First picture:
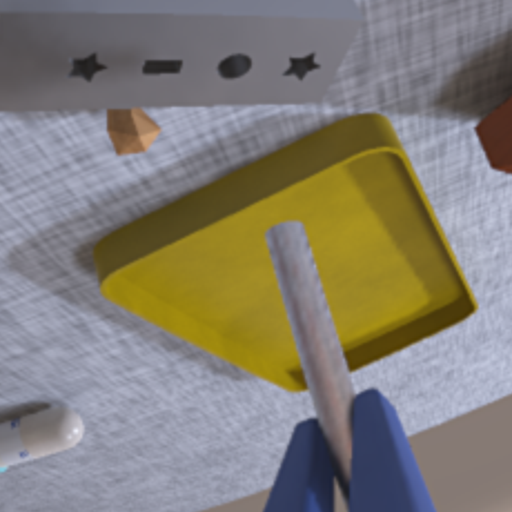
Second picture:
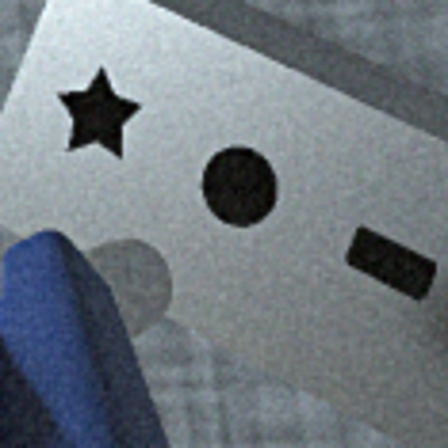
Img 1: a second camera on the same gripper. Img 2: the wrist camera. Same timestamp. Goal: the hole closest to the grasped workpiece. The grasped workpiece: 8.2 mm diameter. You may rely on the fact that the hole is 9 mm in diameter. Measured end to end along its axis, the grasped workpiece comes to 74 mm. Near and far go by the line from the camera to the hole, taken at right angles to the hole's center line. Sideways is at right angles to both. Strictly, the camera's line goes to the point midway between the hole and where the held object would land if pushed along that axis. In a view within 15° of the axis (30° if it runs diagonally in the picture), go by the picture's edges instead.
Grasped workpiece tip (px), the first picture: [284, 231]
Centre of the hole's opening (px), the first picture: [234, 66]
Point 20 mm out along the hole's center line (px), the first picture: [257, 129]
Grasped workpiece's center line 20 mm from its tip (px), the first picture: [310, 319]
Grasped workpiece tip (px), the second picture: [128, 285]
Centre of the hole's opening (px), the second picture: [239, 186]
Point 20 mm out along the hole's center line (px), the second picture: [191, 205]
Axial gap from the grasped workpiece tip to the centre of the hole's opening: 49.2 mm
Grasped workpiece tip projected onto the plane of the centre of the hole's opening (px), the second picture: [260, 222]
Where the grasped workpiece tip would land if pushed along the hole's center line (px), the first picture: [223, 59]
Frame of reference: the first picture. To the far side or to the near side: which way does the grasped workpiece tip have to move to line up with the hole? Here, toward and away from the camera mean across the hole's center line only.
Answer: Far side
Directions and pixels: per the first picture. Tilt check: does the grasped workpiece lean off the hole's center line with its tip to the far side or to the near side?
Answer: Near side
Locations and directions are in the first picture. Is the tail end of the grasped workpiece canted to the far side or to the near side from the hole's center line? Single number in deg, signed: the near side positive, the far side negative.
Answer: -2
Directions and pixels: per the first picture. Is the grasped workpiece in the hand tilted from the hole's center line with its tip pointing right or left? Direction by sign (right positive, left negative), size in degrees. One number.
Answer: 4
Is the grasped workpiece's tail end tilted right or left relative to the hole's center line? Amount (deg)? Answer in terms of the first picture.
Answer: Left, 4°
